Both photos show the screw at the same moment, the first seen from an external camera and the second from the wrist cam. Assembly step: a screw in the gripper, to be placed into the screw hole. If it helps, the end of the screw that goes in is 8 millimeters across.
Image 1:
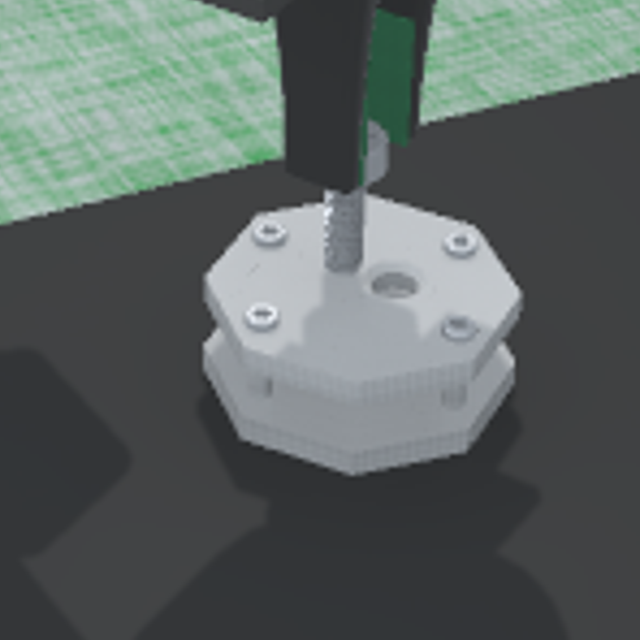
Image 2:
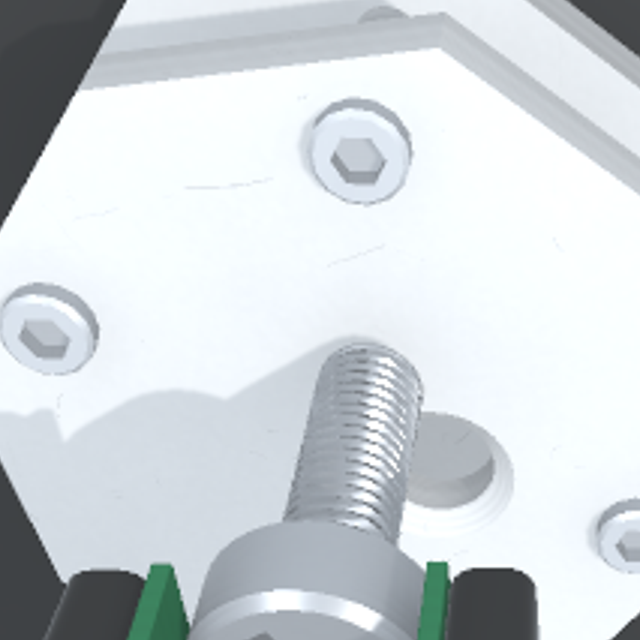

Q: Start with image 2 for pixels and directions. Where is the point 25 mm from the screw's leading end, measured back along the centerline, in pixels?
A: (322, 615)
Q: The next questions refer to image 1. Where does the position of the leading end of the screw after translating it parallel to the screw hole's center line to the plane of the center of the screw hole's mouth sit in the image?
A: (342, 271)
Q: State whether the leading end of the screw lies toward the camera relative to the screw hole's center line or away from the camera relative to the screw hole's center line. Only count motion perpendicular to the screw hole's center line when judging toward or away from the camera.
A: away
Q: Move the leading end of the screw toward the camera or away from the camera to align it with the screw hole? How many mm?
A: toward, 1.7 mm
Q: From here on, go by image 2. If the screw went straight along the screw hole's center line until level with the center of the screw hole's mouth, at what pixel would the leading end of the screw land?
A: (373, 371)
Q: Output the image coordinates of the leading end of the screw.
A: (371, 385)
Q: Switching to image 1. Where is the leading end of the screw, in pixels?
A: (342, 264)
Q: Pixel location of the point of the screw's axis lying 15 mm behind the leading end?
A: (345, 203)
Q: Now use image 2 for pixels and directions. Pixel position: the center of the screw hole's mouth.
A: (435, 477)
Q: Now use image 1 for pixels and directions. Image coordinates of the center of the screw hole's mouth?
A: (395, 279)
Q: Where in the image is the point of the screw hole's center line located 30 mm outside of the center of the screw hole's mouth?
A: (402, 155)
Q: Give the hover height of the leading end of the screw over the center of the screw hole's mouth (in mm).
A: 1.8 mm
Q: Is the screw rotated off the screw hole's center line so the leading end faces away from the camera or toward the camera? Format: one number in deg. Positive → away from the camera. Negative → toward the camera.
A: 1
